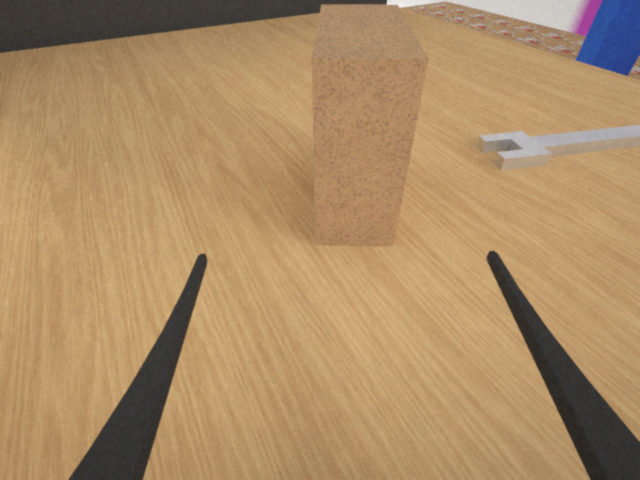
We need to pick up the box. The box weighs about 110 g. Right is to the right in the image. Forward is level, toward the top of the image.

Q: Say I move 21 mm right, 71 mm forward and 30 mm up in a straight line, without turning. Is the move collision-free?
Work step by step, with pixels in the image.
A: Path of the gripper's tip: (347, 255) to (390, 92)
Height above the table: 51 mm to 81 mm
Nothing is in the way.
Answer: Yes
